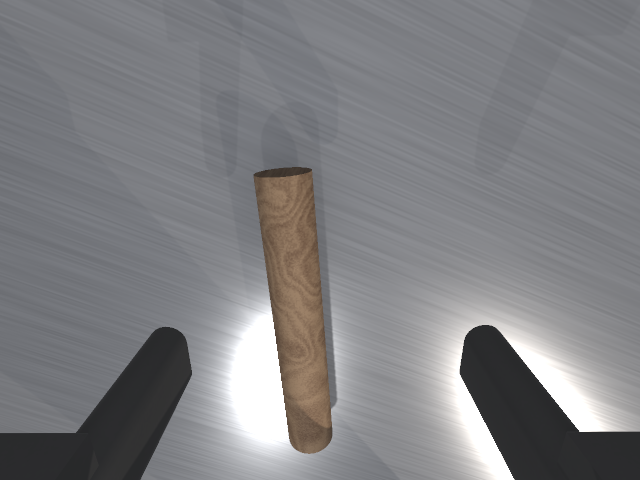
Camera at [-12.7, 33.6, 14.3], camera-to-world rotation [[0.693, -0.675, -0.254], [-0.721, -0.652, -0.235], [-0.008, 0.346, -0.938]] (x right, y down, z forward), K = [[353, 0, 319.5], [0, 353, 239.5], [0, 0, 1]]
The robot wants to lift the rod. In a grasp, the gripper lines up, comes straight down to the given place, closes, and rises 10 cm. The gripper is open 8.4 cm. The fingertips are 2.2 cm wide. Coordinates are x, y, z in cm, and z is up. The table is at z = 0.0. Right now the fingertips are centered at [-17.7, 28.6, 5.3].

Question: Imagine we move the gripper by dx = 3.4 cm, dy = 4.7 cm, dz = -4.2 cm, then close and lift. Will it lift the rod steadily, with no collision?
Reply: No.

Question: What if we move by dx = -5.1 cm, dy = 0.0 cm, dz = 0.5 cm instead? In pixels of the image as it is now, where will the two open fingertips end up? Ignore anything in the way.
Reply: [94, 454] and [345, 454]
